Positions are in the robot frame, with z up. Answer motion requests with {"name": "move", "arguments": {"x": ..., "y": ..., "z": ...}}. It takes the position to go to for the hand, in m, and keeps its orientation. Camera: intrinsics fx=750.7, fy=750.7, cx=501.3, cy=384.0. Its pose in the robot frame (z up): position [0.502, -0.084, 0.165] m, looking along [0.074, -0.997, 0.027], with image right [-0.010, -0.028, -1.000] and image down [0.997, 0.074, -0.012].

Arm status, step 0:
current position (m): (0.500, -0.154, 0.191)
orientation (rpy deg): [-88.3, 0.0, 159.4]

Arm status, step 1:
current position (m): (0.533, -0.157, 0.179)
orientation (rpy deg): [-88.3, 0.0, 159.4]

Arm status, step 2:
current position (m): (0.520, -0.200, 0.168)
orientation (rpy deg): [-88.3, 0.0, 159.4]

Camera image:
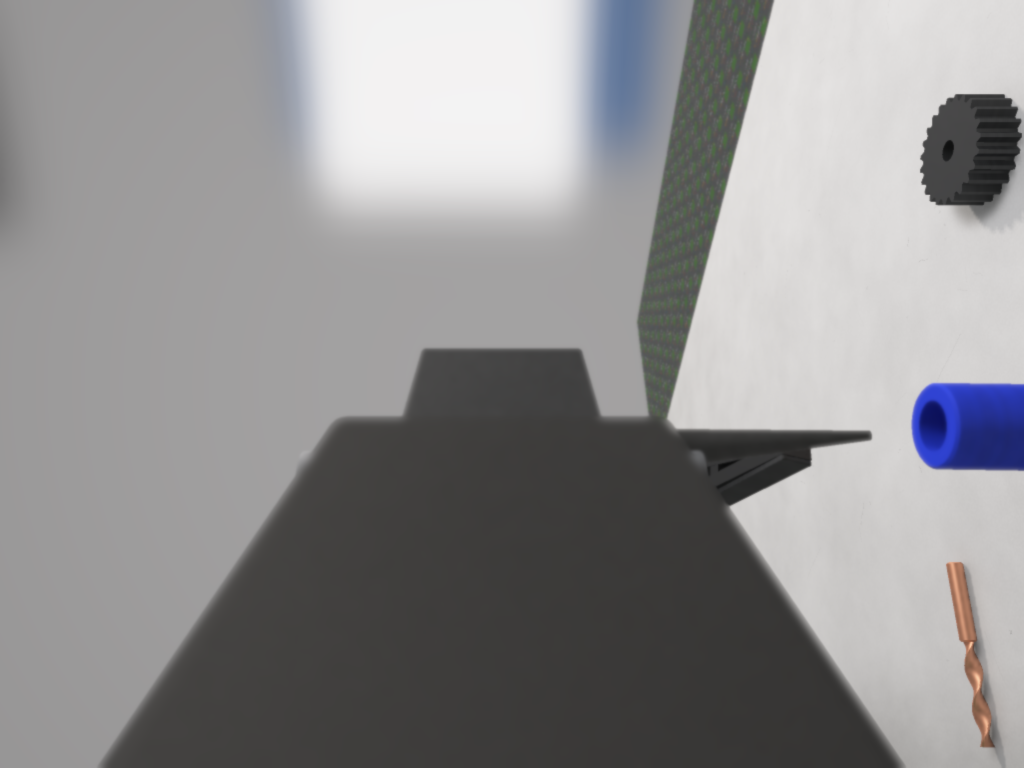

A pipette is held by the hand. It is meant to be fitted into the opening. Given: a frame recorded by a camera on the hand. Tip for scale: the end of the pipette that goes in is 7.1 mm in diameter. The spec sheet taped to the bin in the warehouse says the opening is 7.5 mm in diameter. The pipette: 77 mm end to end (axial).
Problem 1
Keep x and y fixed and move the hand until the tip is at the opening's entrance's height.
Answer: {"name": "move", "arguments": {"x": 0.520, "y": -0.200, "z": 0.158}}

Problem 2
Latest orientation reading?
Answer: [-88.3, 0.0, 159.4]

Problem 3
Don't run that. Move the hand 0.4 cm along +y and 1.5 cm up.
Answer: {"name": "move", "arguments": {"x": 0.520, "y": -0.196, "z": 0.183}}

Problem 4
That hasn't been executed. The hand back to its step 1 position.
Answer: {"name": "move", "arguments": {"x": 0.533, "y": -0.157, "z": 0.179}}
